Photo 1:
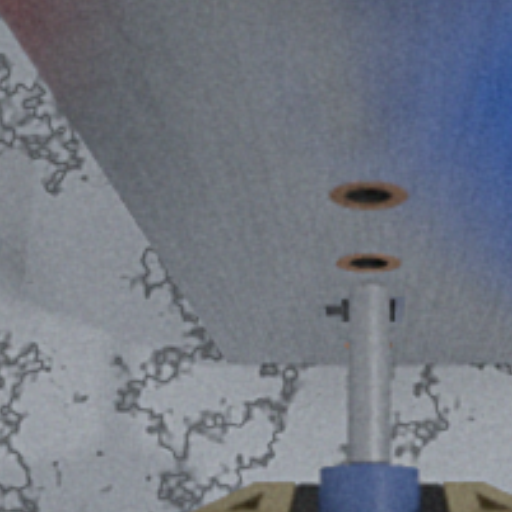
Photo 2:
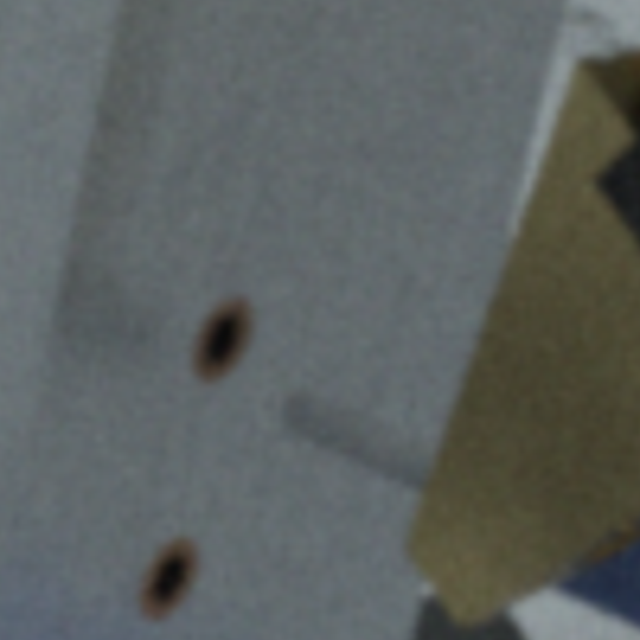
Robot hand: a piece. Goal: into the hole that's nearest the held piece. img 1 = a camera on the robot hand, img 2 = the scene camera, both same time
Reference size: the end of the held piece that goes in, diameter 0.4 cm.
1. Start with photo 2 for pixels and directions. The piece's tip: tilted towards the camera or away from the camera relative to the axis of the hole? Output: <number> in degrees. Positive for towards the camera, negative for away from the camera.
0
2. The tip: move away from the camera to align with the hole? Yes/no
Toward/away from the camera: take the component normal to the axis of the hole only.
no
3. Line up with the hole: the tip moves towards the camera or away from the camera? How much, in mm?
towards, 1.2 mm
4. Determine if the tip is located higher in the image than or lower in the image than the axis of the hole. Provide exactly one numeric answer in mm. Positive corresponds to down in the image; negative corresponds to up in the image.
2.6
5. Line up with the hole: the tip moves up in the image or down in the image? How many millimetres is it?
up, 2.6 mm
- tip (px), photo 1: (369, 284)
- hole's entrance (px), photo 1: (368, 195)
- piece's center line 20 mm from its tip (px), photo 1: (369, 490)
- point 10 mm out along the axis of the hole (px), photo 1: (368, 298)
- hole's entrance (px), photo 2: (222, 339)
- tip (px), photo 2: (294, 407)
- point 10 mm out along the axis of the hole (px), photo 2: (324, 384)
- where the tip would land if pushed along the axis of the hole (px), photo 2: (216, 372)
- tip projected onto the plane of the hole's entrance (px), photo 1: (369, 206)
